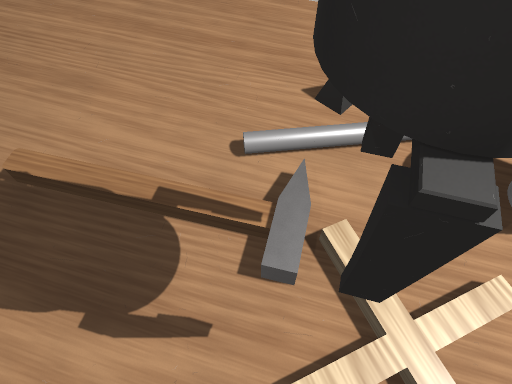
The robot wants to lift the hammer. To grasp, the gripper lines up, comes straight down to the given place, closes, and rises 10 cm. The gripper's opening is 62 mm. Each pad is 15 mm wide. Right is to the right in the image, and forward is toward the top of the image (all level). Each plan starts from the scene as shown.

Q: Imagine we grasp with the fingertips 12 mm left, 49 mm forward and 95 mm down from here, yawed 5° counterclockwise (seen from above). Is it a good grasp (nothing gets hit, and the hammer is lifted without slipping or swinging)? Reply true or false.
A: false

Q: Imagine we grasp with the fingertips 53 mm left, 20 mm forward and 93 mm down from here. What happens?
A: A finger hits the hammer on the way in.
